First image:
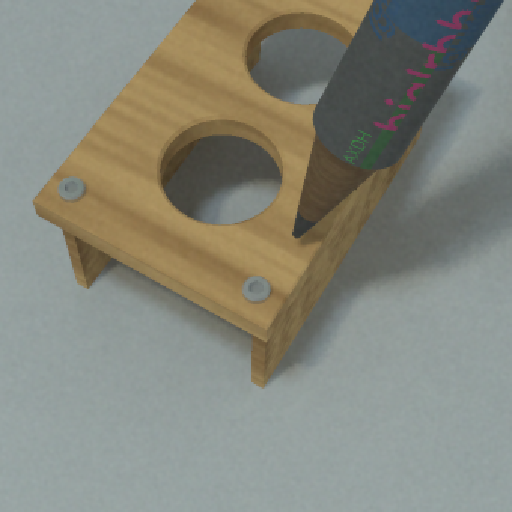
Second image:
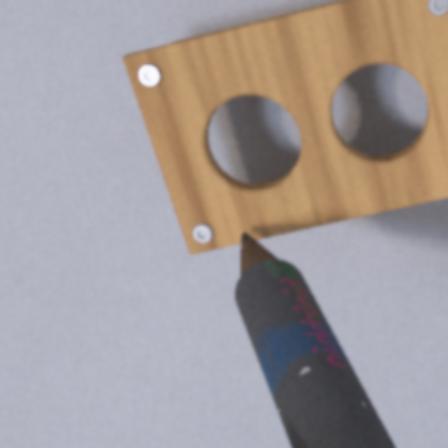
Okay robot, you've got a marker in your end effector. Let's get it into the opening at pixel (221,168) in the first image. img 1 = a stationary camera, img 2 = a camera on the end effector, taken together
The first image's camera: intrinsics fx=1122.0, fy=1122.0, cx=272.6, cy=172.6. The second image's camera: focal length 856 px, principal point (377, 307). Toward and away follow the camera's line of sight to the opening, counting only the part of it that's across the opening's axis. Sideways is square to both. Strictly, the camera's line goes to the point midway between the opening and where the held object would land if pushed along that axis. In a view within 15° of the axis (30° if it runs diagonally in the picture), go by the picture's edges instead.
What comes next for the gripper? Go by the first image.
Tilt the marker's tail end 17.7 degrees left and 9.4 degrees to the near side, pivoting on its leading end. Move the marker 14.6 mm left and 17.0 mm to the far side. Then guide it straight in.
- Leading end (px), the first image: (296, 235)
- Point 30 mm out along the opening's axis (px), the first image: (219, 77)
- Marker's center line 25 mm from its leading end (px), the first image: (347, 149)
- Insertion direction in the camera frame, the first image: [-0.03, 0.52, 0.85]
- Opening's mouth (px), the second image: (252, 144)
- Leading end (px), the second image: (244, 235)
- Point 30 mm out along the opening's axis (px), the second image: (234, 176)
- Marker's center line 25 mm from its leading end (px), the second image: (265, 280)
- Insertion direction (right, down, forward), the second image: [0.00, -0.41, 0.91]
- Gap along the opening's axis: 5.1 mm
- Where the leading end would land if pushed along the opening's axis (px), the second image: (247, 228)
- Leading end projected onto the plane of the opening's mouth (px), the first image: (295, 247)
